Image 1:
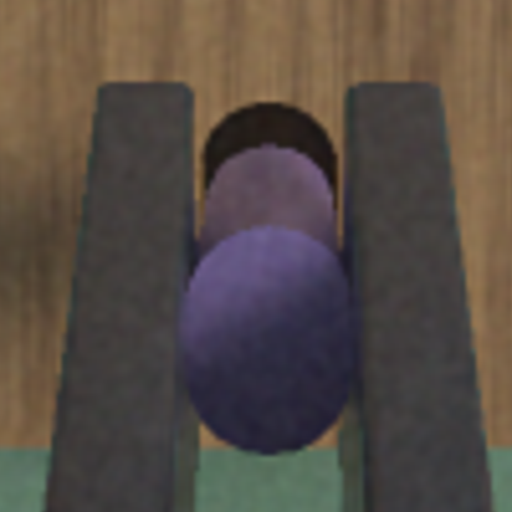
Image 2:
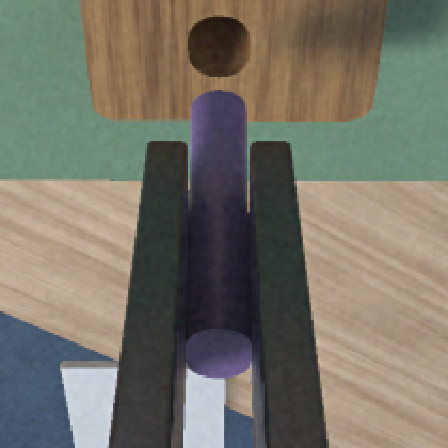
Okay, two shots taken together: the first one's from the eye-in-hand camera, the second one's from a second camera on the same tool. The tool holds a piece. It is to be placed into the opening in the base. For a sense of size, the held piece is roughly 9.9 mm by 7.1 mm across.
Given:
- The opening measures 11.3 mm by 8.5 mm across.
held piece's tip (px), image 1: [269, 235]
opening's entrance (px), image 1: [268, 194]
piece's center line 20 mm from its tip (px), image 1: [269, 288]
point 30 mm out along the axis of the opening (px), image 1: [268, 263]
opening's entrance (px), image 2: [219, 47]
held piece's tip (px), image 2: [218, 117]
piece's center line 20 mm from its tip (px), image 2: [218, 240]
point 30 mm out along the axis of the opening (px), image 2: [218, 217]
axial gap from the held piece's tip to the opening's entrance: 14 mm
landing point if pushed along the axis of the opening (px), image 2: [219, 43]
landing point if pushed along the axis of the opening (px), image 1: [269, 205]
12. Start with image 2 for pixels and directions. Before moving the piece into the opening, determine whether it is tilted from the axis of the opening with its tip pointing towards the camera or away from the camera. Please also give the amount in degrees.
0 degrees
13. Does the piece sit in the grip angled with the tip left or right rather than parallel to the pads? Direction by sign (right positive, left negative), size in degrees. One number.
0
